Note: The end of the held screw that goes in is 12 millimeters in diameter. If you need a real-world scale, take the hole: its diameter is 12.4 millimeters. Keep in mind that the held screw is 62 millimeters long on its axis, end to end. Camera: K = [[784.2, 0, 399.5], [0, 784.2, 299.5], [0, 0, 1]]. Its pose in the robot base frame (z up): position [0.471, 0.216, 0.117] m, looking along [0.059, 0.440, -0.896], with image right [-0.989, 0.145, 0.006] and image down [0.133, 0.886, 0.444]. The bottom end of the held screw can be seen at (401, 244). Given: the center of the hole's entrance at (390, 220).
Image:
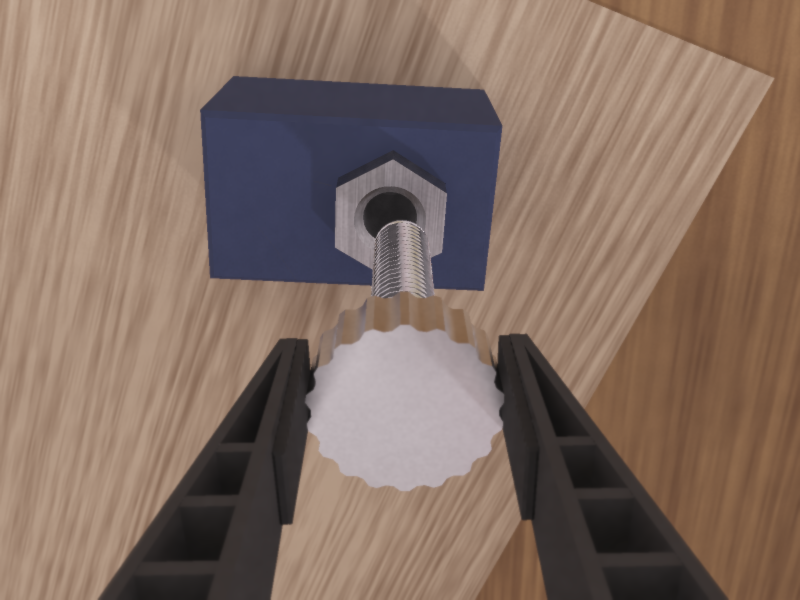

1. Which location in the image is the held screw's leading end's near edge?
(401, 219)

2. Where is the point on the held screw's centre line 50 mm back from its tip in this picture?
(404, 367)

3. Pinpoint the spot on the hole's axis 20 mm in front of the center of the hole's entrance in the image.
(389, 255)

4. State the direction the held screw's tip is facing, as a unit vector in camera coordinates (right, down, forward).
[-0.01, -0.45, 0.89]

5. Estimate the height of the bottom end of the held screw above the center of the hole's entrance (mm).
11 mm

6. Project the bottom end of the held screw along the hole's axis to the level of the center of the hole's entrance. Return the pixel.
(401, 225)

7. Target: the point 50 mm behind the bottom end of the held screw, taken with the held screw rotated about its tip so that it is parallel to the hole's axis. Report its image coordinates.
(404, 365)

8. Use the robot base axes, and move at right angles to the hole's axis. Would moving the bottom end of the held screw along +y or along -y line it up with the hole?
-y

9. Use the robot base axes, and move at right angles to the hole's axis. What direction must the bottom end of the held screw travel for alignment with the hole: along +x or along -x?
+x

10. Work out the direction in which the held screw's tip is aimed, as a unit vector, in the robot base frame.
[0.00, -0.01, -1.00]

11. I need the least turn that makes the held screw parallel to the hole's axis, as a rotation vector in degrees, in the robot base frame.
[0, 0, 0]

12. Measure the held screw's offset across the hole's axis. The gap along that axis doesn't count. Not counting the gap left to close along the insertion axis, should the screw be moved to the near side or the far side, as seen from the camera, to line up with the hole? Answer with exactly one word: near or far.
near

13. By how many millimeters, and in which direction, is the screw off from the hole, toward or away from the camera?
1 mm away from the camera

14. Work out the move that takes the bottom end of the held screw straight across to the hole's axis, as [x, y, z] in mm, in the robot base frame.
[2.3, -1.5, 0.0]

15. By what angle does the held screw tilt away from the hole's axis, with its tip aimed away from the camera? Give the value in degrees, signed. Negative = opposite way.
0
